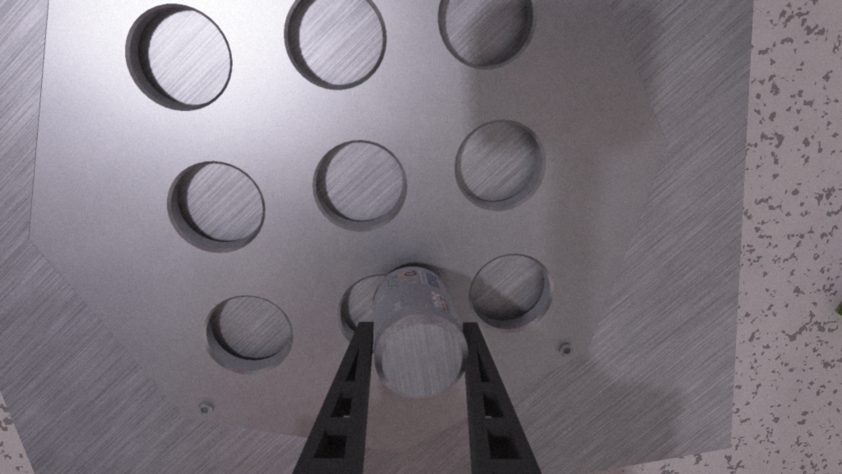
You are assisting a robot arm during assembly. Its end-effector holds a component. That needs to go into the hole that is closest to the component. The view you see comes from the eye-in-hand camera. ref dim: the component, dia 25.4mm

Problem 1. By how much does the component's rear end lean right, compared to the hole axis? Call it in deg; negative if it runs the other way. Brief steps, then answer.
Leading end at (411, 300)
30 mm back along its center line: (418, 342)
If it were straight, that would be at (419, 345)
The difference has a component of 0.2 px left
At about 3.54 px/mm, that's 0.2 / 3.54 = 0.1 mm
Its rear end leans asin(0.1 / 30) = 0° that way
So: 0

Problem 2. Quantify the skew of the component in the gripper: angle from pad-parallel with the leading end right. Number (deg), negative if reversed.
-5

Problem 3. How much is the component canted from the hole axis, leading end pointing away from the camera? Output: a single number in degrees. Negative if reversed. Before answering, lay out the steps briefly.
If it were straight, the component would be seen about 25° from end-on
It's seen about 23° from end-on
Its rear end leans 25 - 23 = 2° towards the camera, so its leading end points away from the camera
So: 2

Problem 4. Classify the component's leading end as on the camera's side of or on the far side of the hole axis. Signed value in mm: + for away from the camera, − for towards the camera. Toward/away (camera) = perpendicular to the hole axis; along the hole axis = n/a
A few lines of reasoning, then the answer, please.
Leading end at (411, 300), hole at (381, 314)
Gap along the axis ≈ 3.5 mm
Pushed straight in, it lands at (410, 296)
Its miss has a component of 14.6 px towards the camera
Scale that way ≈ 2.7 px/mm
Offset = 14.6 / 2.7 = 5.4 mm
So: -5.4

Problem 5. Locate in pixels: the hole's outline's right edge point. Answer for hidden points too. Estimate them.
(421, 309)
